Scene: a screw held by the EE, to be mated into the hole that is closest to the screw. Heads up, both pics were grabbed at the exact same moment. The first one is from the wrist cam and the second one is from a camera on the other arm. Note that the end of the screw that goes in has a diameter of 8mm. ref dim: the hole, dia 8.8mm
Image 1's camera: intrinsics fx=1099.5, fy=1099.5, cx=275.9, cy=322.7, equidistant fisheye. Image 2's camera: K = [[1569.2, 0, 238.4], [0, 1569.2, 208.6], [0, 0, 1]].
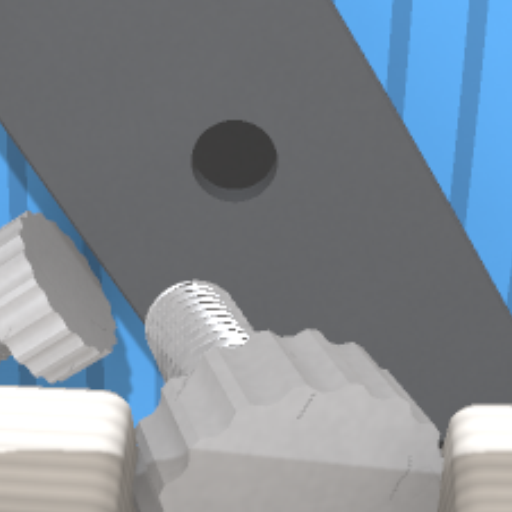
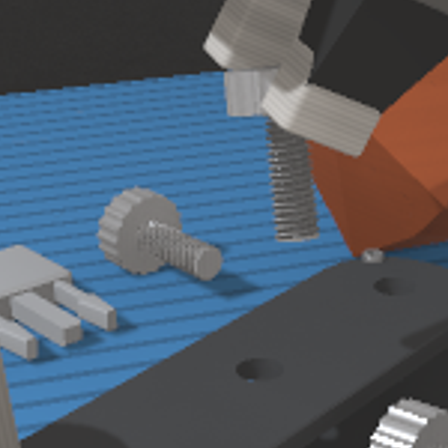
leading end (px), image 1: (190, 322)
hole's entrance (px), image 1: (234, 161)
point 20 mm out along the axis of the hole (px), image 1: (234, 231)
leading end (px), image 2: (297, 238)
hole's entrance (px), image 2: (259, 369)
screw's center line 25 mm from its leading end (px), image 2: (282, 92)
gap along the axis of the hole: 25.7 mm
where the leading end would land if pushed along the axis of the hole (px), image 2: (298, 372)
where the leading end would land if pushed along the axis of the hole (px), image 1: (199, 215)
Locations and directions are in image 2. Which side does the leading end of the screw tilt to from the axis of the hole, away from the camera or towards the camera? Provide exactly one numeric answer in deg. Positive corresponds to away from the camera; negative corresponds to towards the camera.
-14.5
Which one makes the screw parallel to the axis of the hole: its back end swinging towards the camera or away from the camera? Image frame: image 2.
towards
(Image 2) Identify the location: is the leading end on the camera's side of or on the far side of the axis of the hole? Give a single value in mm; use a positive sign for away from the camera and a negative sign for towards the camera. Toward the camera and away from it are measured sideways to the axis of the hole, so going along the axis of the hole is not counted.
-1.2
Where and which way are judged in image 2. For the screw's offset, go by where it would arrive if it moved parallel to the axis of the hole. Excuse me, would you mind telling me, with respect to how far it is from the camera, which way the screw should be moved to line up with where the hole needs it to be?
Farther from the camera
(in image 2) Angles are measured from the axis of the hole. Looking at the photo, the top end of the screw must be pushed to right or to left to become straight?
right
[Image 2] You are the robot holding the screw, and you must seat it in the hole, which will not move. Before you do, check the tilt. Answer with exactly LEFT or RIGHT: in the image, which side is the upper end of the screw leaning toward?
LEFT
